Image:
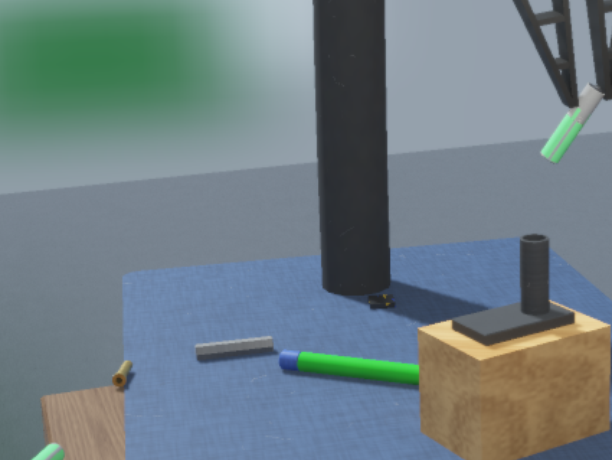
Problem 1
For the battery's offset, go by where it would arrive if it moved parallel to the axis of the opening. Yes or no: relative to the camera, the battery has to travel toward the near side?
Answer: Yes
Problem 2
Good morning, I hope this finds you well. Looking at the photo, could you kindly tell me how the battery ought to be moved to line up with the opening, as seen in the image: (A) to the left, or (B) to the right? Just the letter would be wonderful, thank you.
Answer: A
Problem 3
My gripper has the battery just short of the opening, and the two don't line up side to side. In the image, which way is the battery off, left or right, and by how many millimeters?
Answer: Right, 7.6 mm
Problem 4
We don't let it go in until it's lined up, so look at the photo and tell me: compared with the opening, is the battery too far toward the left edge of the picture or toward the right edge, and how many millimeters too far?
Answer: Toward the right edge, 7.6 mm
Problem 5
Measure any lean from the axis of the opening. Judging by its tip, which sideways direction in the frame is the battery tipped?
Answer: Left
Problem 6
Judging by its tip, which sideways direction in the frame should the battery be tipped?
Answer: Right
